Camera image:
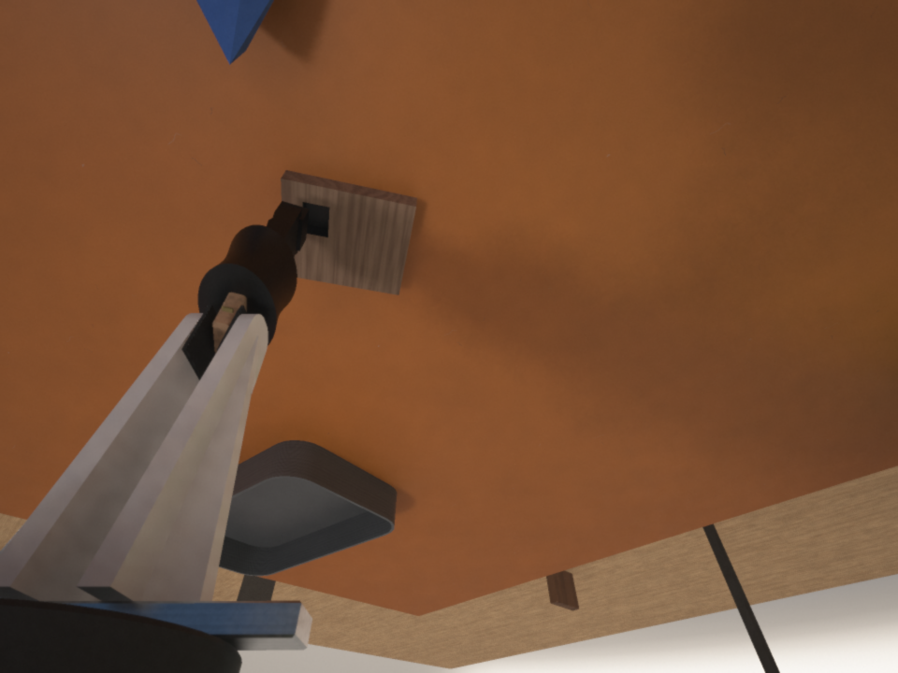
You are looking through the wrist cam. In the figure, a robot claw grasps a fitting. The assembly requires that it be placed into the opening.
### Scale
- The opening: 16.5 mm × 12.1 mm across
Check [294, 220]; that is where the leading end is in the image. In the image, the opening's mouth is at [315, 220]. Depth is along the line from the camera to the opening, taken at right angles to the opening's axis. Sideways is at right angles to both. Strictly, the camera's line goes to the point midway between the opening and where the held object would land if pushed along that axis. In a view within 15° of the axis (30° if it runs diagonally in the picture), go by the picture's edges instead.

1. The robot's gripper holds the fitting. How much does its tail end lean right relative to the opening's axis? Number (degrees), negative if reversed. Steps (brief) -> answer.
Leading end at [294, 220]
50 mm back along its center line: [254, 285]
If it were straight, that would be at [261, 287]
The difference has a component of 6.9 px left
At about 2.96 px/mm, that's 6.9 / 2.96 = 2.3 mm
Its tail end leans asin(2.3 / 50) = 3° that way, so its leading end points right
Final answer: -3

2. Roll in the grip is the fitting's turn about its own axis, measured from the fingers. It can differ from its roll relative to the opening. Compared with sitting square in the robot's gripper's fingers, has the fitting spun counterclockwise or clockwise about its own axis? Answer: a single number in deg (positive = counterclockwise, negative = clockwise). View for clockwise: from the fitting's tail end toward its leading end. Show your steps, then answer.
Across its leading end, its midline runs from [282, 216] to [307, 223]
Square in the fingers, that would run from [282, 219] to [307, 220]
So it's rolled about 16° clockwise
Final answer: -16

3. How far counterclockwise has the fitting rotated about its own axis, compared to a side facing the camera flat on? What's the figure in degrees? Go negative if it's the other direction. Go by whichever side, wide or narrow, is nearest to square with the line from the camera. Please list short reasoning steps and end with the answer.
Across its leading end, its midline runs from [282, 216] to [307, 223]
Square to the camera, that would run from [283, 212] to [306, 227]
So it's rolled about 21° counterclockwise
Final answer: +21

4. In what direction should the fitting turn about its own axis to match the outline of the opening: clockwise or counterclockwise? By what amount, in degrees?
5° counterclockwise
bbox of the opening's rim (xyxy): [302, 201, 329, 237]
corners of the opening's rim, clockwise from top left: [302, 201], [329, 207], [328, 237], [302, 232]
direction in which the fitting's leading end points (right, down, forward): [0.04, -0.68, 0.73]
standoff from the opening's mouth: 8.2 mm
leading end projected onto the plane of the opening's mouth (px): [299, 211]
